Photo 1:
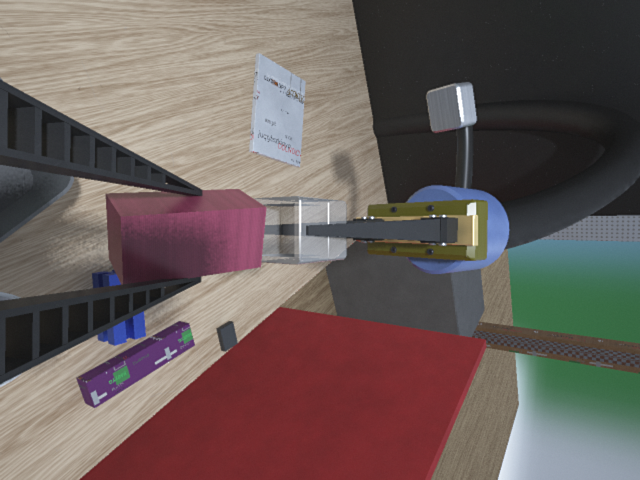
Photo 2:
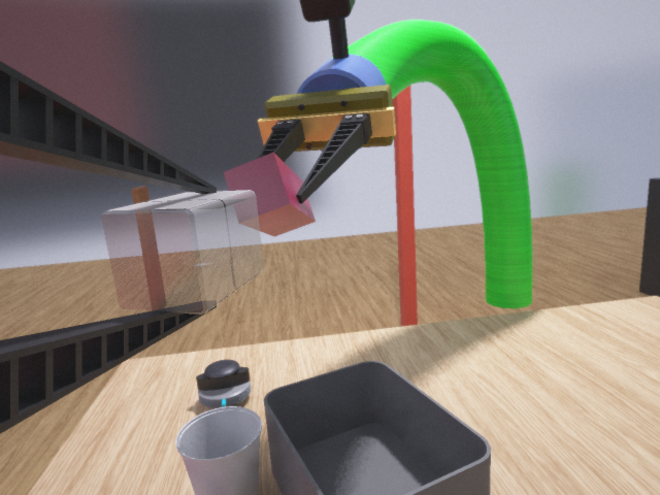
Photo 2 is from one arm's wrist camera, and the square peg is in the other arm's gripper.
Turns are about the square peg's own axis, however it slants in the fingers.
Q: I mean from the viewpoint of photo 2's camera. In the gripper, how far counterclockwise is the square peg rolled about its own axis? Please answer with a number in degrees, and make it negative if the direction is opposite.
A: 20.9
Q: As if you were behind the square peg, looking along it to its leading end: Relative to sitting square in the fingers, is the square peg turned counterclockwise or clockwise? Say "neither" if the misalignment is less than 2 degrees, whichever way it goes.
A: Clockwise
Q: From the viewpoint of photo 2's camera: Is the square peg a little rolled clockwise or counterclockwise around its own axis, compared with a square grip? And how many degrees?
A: 20.9 degrees counterclockwise
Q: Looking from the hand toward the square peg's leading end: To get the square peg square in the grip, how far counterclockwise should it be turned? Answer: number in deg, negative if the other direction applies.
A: 20.9
